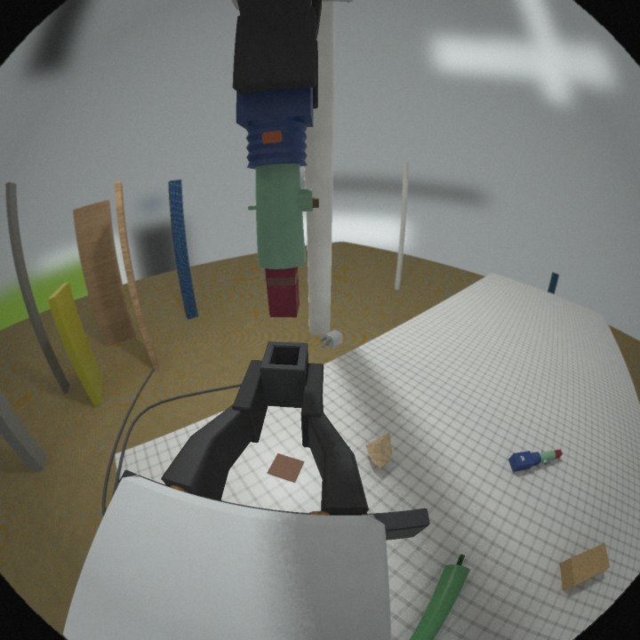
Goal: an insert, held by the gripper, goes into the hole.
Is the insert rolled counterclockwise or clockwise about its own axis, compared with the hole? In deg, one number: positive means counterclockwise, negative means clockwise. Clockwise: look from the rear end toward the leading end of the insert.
1

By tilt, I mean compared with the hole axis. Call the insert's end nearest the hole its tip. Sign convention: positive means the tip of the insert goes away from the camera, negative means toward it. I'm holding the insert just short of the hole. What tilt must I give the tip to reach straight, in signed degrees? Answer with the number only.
3

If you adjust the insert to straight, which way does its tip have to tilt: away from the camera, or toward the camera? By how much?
Away from the camera, 3 degrees

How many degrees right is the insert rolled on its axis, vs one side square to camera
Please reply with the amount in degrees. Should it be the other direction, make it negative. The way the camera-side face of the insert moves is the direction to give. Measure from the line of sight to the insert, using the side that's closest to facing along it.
-10

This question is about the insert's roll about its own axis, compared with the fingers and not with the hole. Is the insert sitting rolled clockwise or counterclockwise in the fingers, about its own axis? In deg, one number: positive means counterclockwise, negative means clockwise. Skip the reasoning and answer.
0

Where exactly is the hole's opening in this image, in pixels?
(285, 354)

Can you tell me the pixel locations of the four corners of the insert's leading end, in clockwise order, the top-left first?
(275, 305), (298, 305), (296, 317), (270, 317)

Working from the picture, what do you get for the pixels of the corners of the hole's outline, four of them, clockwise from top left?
(274, 345), (299, 346), (297, 364), (269, 362)

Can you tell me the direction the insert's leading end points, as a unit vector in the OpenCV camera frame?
[0.01, 0.87, 0.49]

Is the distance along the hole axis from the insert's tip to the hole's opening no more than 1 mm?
No

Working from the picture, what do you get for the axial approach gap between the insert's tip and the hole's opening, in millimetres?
20.2 mm

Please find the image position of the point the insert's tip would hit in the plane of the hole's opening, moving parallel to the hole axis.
(288, 353)
